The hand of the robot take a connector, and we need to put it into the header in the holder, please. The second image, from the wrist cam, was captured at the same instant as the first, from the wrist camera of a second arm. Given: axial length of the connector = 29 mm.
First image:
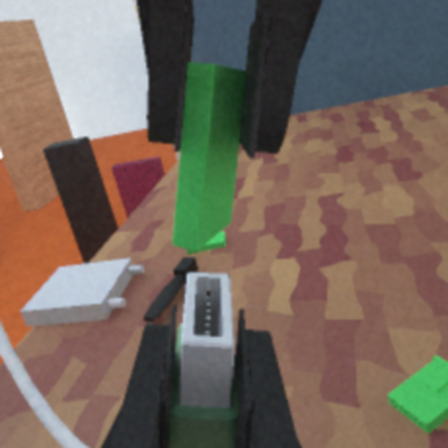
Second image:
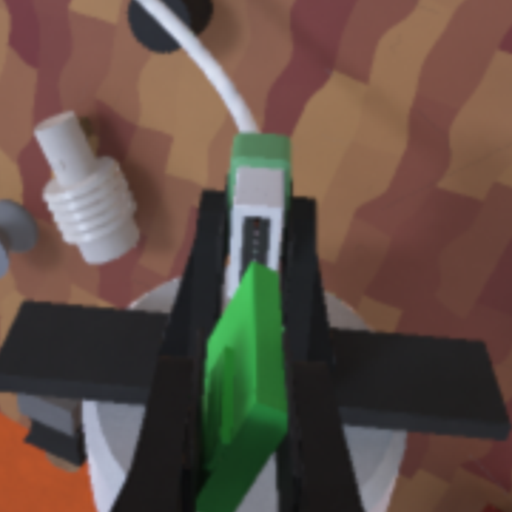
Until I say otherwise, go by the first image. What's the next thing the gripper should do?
Tilt the connector's rear end 3 degrees left and 7 degrees towards the camera, pivoting on its leading end. Twist it 22 degrees counterclockwise, as seen from its rear end. Move the connector 1.4 mm right and 1.0 mm towards the camera. Then push it straight in.
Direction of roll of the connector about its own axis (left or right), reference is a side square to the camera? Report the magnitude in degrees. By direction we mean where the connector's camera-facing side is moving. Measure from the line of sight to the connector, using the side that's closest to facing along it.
left, 20 degrees
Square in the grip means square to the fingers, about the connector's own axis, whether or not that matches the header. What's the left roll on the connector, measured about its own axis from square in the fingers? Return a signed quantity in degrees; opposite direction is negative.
+23
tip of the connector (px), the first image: (204, 234)
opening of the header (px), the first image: (208, 303)
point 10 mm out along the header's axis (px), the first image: (211, 254)
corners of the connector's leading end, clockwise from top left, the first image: (171, 245), (209, 219), (231, 224), (196, 252)
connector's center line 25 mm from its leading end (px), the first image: (218, 90)
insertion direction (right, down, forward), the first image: [-0.04, 0.96, 0.29]
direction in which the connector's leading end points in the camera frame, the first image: [-0.09, 0.98, 0.17]
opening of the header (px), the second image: (254, 256)
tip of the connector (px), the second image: (242, 307)
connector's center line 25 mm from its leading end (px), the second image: (241, 438)
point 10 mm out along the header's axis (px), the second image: (252, 297)
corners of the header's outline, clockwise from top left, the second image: (243, 215), (272, 217), (265, 295), (238, 292)
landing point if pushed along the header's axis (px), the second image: (246, 251)
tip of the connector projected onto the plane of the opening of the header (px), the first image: (200, 299)
